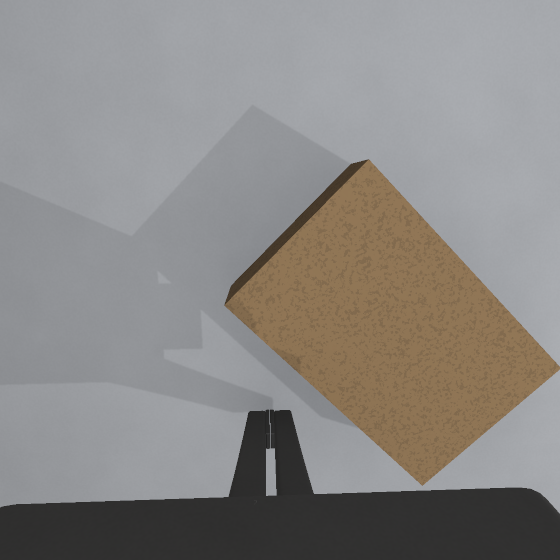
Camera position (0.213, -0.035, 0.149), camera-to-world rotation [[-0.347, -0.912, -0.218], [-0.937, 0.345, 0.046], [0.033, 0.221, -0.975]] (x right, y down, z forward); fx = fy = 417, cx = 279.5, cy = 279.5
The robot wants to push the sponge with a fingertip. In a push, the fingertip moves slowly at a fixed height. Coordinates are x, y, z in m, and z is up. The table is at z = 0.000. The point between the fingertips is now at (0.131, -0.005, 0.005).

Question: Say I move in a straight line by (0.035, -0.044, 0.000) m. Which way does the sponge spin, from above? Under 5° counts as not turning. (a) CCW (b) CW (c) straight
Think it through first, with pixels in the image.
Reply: The push goes from (269, 416) to (348, 295).
In the image, it goes mostly up.
The center of mass is at (386, 324). Projected to the push's height, it's at (379, 316).
The push's line passes left of the center of mass.
Pushing up, left of the center of mass, turns it clockwise.
Answer: b

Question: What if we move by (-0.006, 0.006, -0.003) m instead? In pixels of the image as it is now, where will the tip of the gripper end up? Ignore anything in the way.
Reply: (261, 429)
